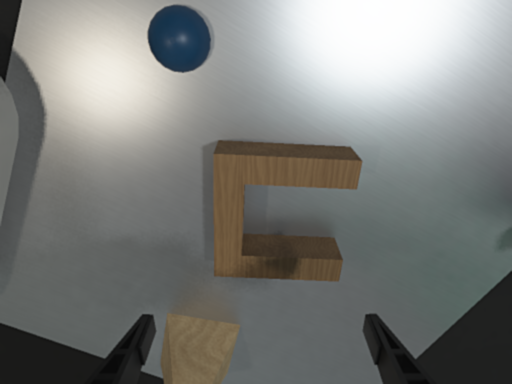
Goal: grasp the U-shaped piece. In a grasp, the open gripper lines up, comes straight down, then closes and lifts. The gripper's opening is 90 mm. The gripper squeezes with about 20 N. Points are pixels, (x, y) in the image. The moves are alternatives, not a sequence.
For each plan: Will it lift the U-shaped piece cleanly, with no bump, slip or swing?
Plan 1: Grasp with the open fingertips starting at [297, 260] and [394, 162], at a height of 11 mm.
No.
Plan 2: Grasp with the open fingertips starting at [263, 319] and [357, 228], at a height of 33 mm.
No.
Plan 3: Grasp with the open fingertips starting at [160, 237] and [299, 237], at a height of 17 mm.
Yes.
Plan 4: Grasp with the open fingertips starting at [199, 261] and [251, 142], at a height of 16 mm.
No.
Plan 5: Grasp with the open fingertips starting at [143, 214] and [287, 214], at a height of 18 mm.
Yes.
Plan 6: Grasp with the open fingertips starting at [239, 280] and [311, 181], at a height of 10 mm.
No.
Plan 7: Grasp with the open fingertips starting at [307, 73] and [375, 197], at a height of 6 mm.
No.
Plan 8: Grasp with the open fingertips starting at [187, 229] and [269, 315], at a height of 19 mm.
No.
